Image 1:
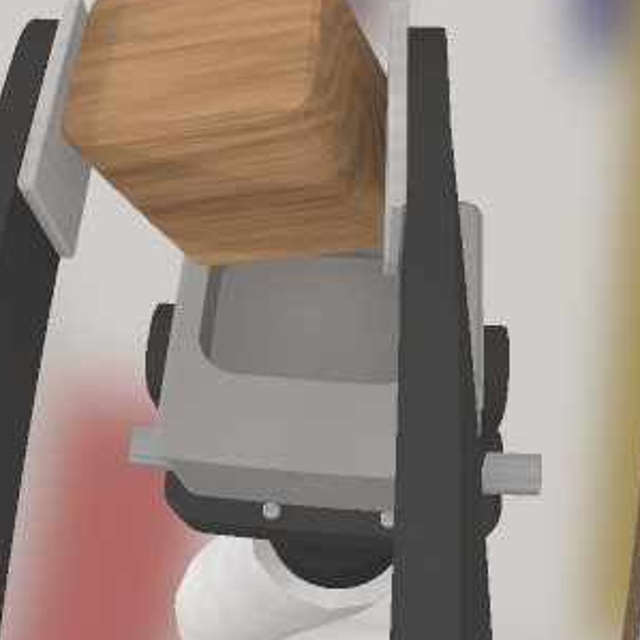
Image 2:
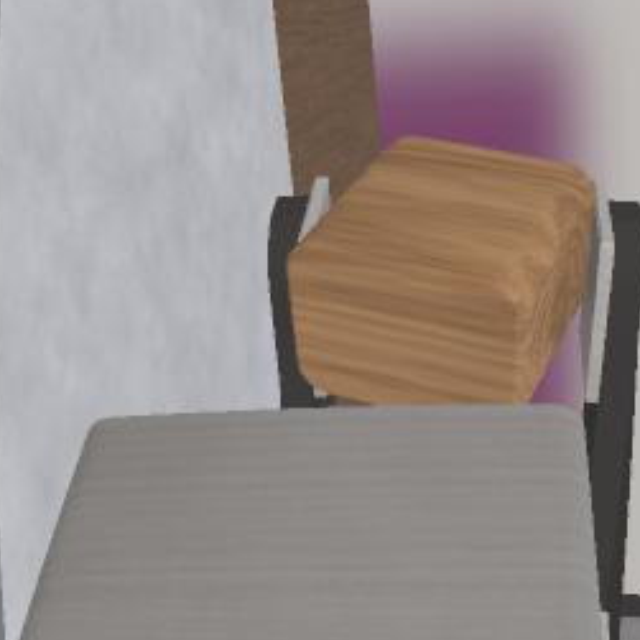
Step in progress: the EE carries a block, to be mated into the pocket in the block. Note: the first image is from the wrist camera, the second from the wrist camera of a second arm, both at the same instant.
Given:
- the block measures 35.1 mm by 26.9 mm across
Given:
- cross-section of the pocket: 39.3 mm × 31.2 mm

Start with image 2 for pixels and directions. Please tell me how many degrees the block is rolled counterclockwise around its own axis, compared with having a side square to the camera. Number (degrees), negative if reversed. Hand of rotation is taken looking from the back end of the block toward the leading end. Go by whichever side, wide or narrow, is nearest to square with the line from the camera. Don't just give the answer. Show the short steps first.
Across its leading end, its midline runs from [294, 320] to [514, 368]
Square to the camera, that would run from [302, 277] to [499, 409]
So it's rolled about 29° clockwise
Answer: -29

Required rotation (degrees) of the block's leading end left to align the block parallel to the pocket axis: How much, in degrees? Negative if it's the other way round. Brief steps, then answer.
Leading end at [401, 342]
30 mm back along its center line: [474, 238]
If it were straight, that would be at [411, 233]
The difference has a component of 63.4 px right
At about 6.32 px/mm, that's 63.4 / 6.32 = 10.0 mm
Its back end leans asin(10.0 / 30) = 19° that way, so its leading end points left
Answer: -19

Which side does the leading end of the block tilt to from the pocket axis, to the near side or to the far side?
far side

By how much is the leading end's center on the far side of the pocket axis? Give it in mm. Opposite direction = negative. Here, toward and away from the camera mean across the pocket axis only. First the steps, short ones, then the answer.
Image 2: leading end at [401, 342], pocket at [370, 543]
Image 1: leading end at [295, 181], pocket at [313, 298]
Let g be the gap along the axis, d the offset away from image 2's camera, and s the offset to the right in image 2
s ≈ 1.6 mm
In image 2 it looks 28.5 mm out along the axis: 0.73 g - 0.69 d + 0.01 s = 28.5
In image 1 it looks 18.0 mm out along the axis: 0.38 g - 0.92 d = 18.0
Solving: g = 33.7 mm, d = -5.7 mm
Answer: -5.7

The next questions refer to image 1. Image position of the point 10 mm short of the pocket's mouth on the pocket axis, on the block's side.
[311, 276]

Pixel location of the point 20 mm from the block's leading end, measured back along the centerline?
[241, 111]

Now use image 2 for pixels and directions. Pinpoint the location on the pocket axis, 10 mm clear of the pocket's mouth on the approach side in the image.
[375, 487]

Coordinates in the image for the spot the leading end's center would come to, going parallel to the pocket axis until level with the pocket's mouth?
[386, 513]

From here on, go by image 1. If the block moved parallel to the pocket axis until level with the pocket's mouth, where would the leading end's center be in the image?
[302, 271]
